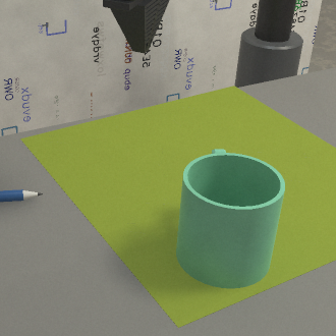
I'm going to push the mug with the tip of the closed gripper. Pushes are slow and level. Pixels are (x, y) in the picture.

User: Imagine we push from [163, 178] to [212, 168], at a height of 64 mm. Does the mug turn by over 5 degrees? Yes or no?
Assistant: Yes

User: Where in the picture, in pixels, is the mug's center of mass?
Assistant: [225, 220]

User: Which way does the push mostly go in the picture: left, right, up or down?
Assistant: right
